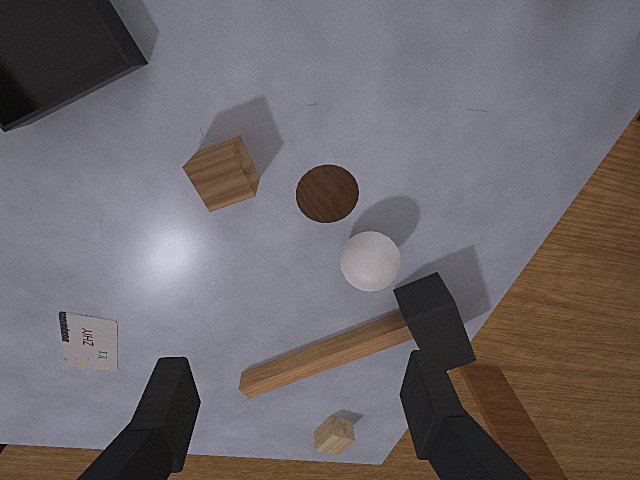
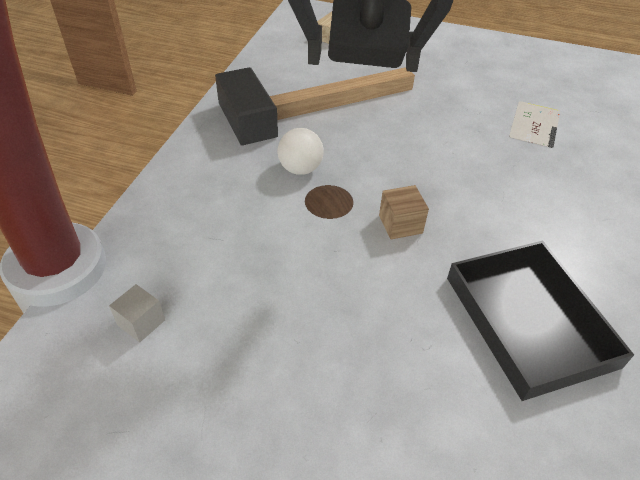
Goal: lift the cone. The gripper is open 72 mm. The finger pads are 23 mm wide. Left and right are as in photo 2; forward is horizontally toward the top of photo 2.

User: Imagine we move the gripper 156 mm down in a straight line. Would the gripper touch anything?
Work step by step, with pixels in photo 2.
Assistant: Path of the gripper's tip: (363, 60) to (350, 196)
Height above the table: 176 mm to 21 mm
After 141 mm, a finger hits the wooden cube at (387, 196).
Answer: Yes.
